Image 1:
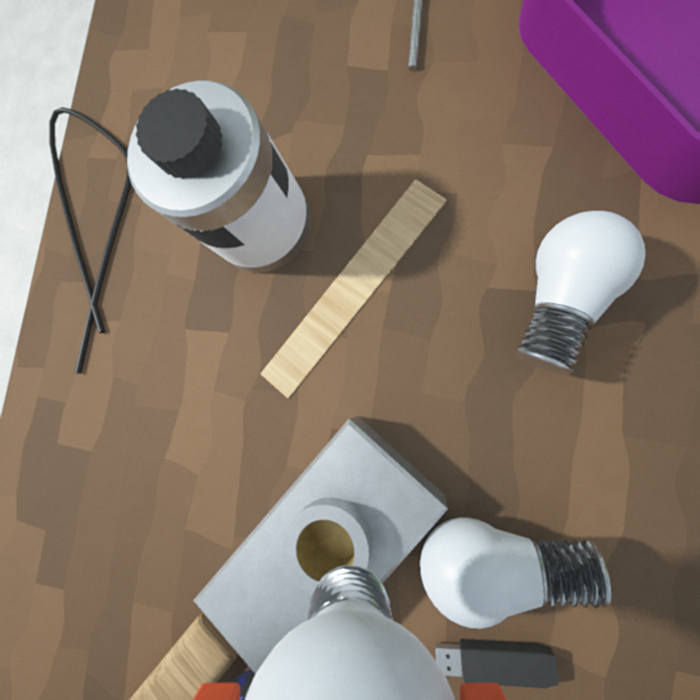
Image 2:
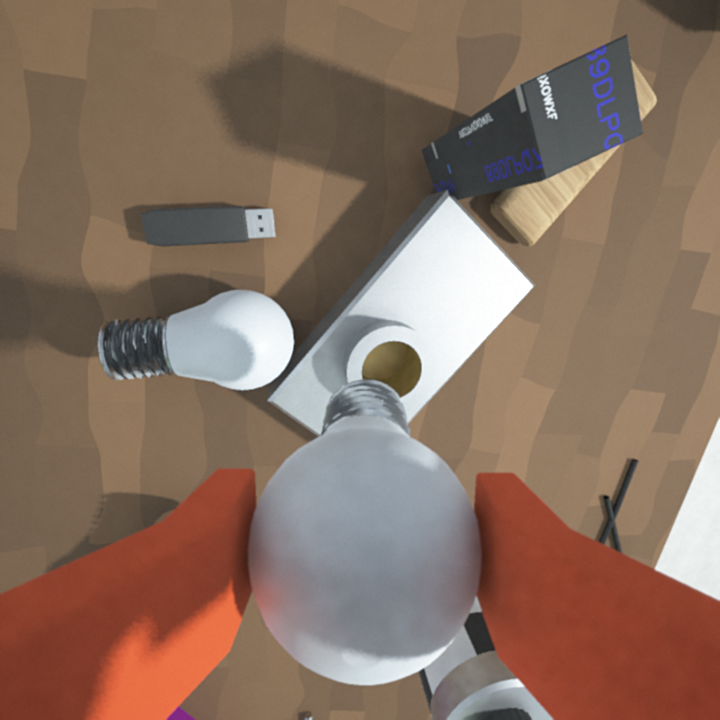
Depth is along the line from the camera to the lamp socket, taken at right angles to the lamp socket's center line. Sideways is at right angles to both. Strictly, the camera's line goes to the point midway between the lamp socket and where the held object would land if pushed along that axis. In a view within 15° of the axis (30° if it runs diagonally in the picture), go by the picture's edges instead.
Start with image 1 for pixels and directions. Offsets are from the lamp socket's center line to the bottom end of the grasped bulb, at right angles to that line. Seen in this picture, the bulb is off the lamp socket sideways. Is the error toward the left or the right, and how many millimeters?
Toward the right, 17 mm
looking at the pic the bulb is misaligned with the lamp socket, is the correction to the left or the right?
to the left
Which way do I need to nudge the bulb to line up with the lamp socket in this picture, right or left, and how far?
Left, 17 mm
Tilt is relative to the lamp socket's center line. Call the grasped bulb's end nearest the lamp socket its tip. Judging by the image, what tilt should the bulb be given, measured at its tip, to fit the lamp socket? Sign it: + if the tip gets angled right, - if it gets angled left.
8.4°
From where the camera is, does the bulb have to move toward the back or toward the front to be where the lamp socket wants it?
back
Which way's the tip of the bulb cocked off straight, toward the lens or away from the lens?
Away
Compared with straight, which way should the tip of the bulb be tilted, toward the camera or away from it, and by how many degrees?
Toward the camera, 6.5°
